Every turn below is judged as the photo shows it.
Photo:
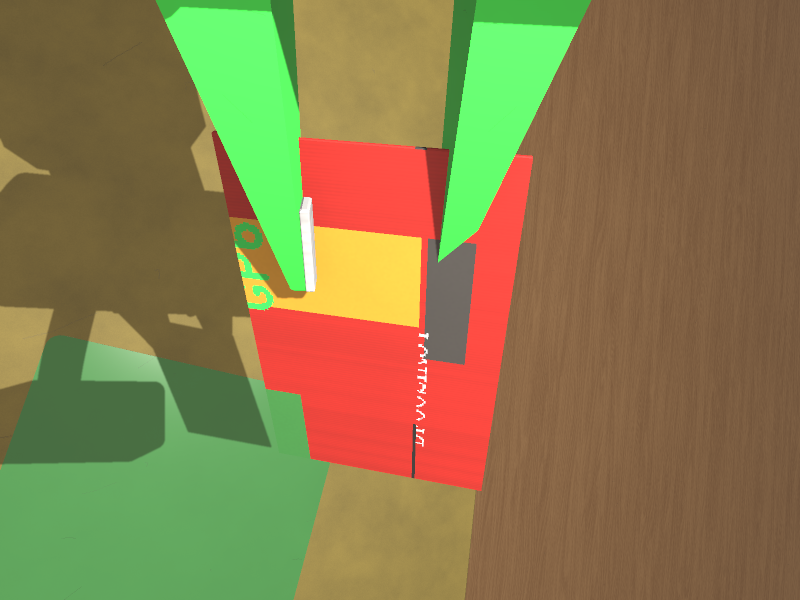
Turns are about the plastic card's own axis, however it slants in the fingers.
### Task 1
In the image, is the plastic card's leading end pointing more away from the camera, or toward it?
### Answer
away
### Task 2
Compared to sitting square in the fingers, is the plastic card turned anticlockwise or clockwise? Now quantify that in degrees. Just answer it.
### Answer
15° clockwise
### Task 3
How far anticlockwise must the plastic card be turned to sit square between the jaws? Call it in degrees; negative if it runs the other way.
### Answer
+15
